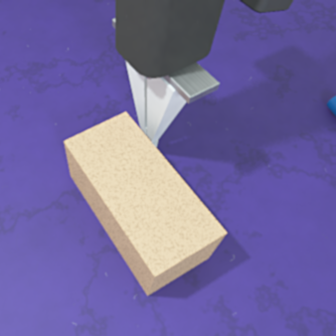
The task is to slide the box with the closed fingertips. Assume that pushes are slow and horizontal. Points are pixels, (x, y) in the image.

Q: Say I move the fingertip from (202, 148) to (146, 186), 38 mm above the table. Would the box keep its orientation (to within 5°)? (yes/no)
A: yes

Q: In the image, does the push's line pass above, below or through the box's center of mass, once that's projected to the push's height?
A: Through it

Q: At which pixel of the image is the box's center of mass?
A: (136, 199)
